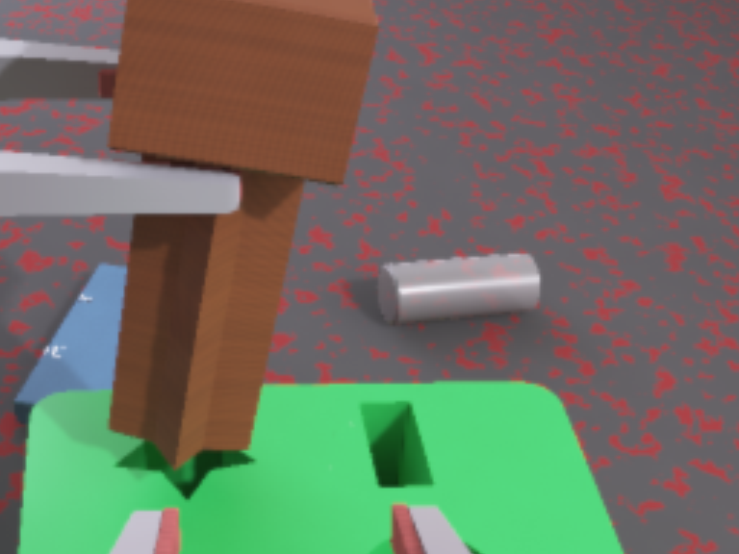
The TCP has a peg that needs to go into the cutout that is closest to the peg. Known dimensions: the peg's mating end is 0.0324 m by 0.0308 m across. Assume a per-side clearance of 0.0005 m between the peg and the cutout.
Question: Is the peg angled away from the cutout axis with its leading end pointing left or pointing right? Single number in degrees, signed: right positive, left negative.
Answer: -8
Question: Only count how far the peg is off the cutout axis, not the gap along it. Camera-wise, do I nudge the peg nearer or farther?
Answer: farther
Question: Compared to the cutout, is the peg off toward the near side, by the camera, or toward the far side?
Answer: Toward the near side, 3.1 mm.
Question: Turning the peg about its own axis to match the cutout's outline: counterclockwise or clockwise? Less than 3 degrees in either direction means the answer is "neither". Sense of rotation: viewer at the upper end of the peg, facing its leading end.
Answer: counterclockwise
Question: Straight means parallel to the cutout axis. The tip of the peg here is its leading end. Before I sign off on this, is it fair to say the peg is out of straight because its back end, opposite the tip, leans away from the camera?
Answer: Yes
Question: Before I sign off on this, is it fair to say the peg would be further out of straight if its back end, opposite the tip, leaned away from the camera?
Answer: Yes
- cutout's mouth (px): (184, 448)
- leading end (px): (179, 429)
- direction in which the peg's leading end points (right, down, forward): [-0.19, 0.76, 0.62]
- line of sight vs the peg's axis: 55 degrees
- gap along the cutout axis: 8.5 mm
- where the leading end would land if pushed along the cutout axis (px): (180, 457)
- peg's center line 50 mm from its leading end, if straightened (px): (180, 244)
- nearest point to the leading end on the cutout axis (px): (184, 420)
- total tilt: 9 degrees
